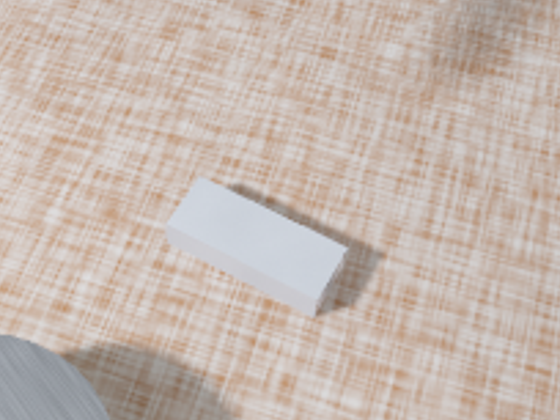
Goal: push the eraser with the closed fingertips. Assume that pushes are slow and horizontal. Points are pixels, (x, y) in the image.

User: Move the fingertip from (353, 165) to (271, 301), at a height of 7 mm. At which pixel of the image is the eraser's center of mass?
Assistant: (255, 244)

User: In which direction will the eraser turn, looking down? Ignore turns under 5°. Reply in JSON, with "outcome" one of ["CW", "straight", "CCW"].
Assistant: {"outcome": "CW"}
